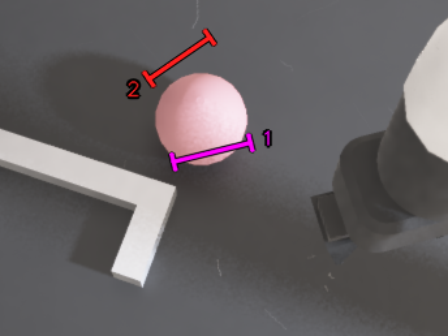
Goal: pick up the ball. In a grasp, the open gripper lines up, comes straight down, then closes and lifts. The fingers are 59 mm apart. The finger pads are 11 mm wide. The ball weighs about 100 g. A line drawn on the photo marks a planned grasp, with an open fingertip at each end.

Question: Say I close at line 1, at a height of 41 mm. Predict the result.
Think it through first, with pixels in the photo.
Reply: Open fingertips: [173, 161] and [250, 142]
Way in: clear.
The fingers overlap it by 17 mm from their tips.
They only catch its edge, so the first finger pushes it aside.
Answer: A finger catches its edge, and pushes it aside.
